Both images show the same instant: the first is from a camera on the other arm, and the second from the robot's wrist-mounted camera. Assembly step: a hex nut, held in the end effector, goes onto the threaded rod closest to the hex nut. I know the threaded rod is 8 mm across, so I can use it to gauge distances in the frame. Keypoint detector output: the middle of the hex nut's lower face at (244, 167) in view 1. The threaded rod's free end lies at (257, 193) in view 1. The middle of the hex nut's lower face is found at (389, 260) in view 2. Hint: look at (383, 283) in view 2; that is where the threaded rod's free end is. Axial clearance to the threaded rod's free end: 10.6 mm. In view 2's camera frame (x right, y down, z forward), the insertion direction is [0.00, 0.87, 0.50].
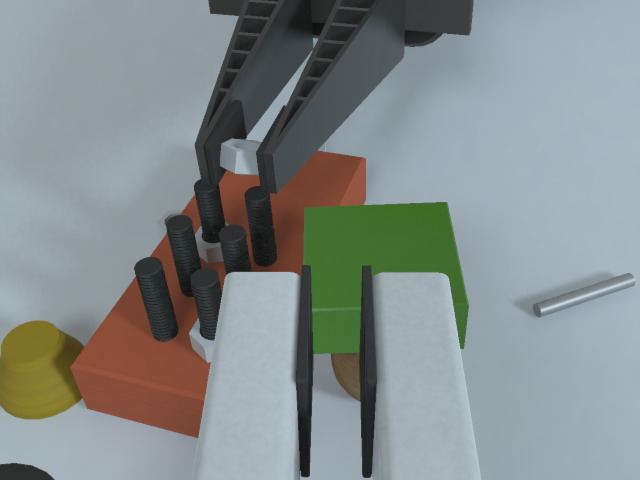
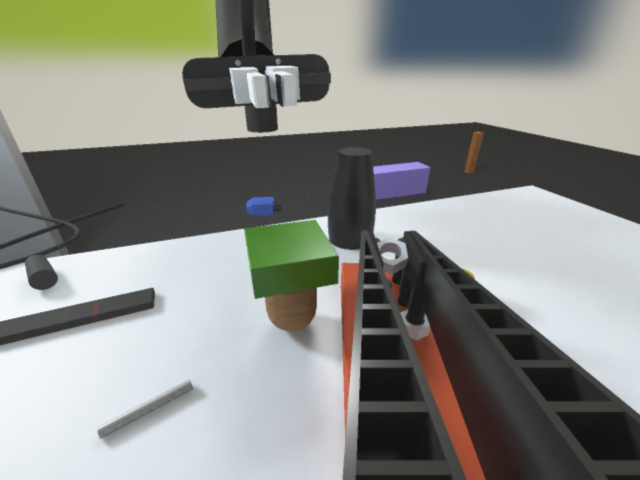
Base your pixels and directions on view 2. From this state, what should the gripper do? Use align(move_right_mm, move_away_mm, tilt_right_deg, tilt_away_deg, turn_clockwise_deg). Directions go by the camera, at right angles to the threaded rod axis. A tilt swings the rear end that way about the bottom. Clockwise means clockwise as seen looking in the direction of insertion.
align(-1.4, -2.5, -1, 22, 0)
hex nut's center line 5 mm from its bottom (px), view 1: (246, 151)
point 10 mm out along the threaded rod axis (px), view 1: (253, 166)
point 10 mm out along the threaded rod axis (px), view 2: (385, 264)
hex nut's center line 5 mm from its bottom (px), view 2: (390, 253)
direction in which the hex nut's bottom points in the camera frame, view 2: [0.08, 0.63, 0.77]
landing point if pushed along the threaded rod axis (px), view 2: (386, 280)
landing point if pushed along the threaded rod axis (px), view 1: (248, 196)
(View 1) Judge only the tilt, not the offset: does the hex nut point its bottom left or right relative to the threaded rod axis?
left
